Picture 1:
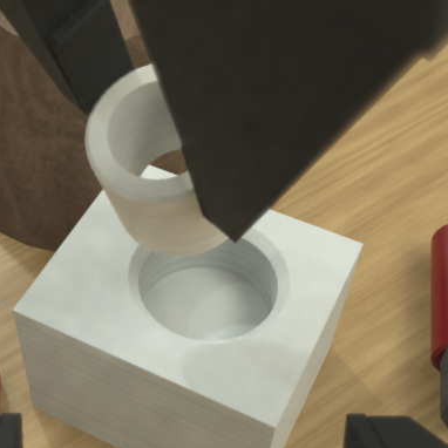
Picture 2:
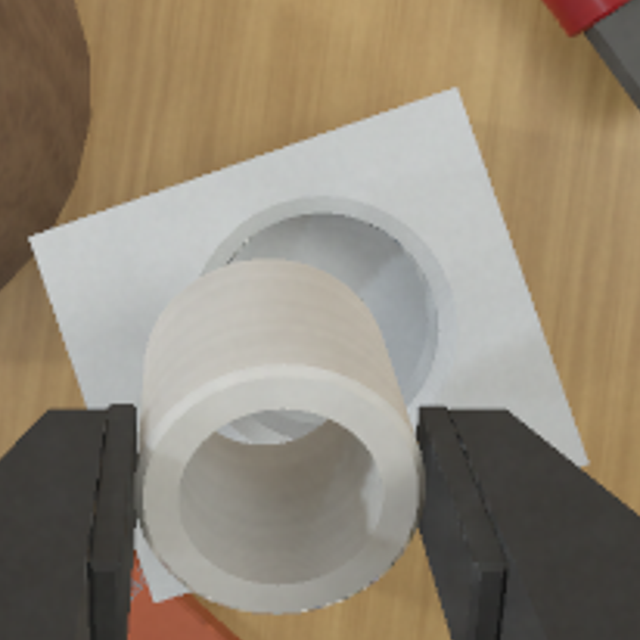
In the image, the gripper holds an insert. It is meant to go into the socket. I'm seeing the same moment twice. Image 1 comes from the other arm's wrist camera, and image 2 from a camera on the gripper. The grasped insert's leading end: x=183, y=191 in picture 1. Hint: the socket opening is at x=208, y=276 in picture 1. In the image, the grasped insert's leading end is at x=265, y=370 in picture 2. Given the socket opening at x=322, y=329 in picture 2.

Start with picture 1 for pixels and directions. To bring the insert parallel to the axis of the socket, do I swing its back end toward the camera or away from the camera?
Away

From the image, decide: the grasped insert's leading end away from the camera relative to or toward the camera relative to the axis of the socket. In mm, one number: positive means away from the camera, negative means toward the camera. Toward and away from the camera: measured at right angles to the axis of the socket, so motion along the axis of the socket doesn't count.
+2.4

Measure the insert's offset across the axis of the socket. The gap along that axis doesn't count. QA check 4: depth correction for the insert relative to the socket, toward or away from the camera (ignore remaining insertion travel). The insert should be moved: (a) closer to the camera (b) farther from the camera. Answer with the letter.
a

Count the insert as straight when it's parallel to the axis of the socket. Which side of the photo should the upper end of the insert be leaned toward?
The right.

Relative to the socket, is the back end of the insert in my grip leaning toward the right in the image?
No
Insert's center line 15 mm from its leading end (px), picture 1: x=169, y=152
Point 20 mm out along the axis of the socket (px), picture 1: x=215, y=207
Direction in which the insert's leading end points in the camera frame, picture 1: [0.20, 0.33, 0.92]
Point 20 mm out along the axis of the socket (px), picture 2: x=324, y=349
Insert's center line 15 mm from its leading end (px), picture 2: x=274, y=448
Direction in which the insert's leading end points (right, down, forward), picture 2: [-0.01, -0.35, 0.94]
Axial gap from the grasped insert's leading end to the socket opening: 21.0 mm
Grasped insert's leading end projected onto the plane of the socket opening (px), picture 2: x=271, y=347
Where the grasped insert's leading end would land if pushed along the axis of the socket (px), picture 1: x=179, y=264

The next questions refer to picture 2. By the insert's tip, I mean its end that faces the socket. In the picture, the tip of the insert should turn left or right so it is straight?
right

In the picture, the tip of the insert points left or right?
left
